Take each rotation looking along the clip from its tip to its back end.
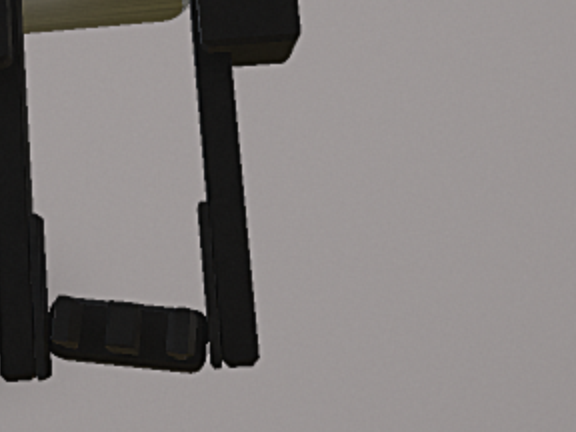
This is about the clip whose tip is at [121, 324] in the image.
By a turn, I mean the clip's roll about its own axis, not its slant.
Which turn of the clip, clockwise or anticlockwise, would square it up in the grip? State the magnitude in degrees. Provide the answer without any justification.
9° anticlockwise
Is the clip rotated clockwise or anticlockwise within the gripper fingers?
Clockwise
